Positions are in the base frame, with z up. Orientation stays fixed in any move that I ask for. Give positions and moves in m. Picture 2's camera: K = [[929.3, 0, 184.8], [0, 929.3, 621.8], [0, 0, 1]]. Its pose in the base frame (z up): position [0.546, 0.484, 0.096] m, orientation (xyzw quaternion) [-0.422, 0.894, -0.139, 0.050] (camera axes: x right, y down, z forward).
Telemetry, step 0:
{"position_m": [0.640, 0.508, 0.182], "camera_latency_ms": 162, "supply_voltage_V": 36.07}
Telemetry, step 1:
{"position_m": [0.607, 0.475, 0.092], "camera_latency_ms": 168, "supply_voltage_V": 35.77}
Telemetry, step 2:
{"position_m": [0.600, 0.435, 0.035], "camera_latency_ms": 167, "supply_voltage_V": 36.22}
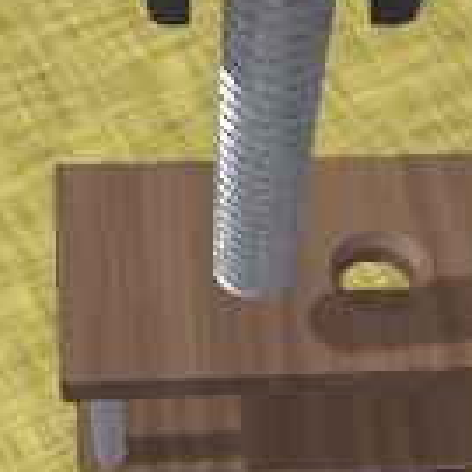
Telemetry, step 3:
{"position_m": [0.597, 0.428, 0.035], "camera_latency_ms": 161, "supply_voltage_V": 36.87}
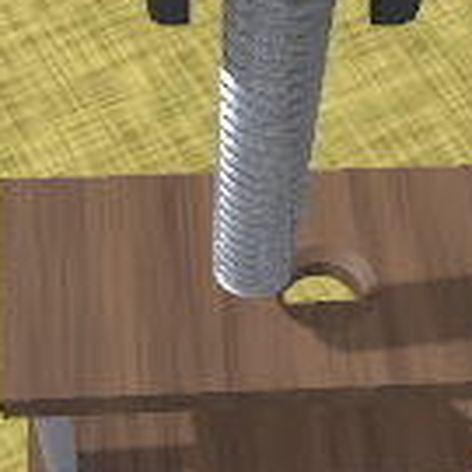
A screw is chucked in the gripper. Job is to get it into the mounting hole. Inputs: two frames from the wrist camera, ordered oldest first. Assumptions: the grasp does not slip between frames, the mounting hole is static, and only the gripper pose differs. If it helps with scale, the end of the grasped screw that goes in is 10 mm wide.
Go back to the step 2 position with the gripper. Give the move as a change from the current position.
[0.003, 0.007, 0.000]

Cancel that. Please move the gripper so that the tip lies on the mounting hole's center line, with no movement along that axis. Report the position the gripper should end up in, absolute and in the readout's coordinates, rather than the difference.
[0.595, 0.415, 0.035]
